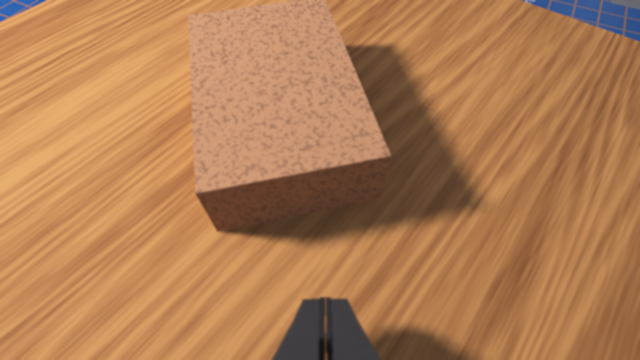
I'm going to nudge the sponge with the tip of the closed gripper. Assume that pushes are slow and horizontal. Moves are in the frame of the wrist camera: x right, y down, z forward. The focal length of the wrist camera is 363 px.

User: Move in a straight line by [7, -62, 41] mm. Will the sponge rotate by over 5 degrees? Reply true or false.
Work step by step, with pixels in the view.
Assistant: The push goes from [325, 318] to [343, 119].
In the view, it goes mostly up.
The center of mass is at [277, 99].
The push's line passes right of the center of mass.
Pushing up, right of the center of mass, turns it counterclockwise.
Answer: true
